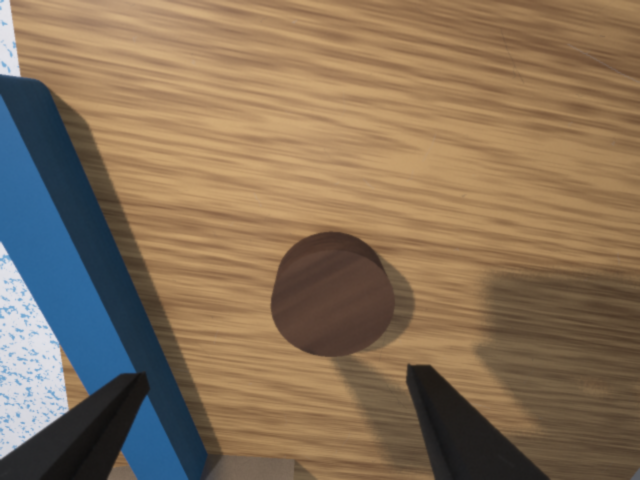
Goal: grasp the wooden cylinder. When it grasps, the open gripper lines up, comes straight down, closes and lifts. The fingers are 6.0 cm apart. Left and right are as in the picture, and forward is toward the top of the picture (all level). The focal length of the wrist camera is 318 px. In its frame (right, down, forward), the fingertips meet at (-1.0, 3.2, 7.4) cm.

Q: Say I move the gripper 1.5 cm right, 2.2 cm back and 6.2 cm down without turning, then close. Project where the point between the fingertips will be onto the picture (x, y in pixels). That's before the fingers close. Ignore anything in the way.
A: (329, 307)

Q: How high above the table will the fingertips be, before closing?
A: 1.1 cm

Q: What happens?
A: It's held firmly, and lifts cleanly.

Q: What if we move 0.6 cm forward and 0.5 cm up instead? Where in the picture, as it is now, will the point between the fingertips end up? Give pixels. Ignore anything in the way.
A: (273, 371)

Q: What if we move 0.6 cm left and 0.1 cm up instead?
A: (249, 378)
